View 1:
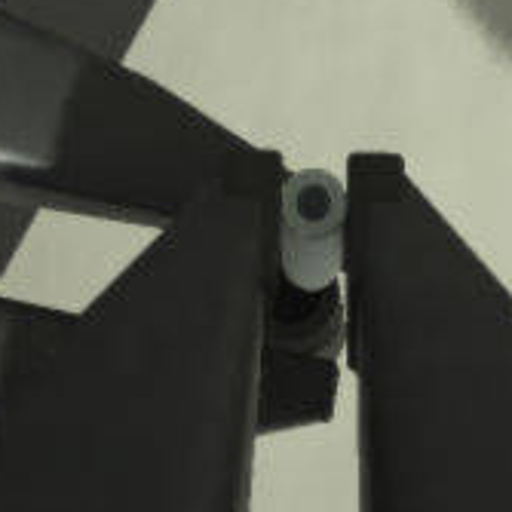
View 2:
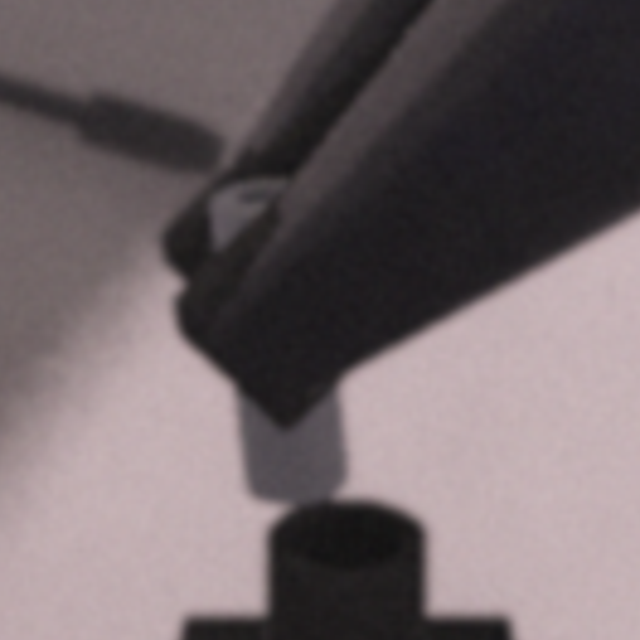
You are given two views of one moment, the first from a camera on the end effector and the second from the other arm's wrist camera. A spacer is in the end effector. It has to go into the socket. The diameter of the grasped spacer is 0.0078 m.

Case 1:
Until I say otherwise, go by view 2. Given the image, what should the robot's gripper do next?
Swing the spacer's tail end 6 degrees right and 2 degrees towards the camera, pivoting on its tip. Move the spacer 3.6 mm right and 2.0 mm towards the camera. Then guide it straight in.
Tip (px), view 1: [312, 256]
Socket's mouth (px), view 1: [292, 288]
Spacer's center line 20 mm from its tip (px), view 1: [313, 207]
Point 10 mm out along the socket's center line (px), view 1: [287, 275]
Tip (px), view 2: [297, 480]
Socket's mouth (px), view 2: [347, 537]
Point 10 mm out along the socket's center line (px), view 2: [347, 411]
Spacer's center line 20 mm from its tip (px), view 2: [268, 220]
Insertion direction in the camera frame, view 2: [0.00, 0.97, 0.25]
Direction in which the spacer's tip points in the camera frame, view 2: [0.10, 0.97, 0.21]
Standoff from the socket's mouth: 3.5 mm
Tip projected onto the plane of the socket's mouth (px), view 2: [297, 523]
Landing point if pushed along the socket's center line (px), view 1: [313, 261]
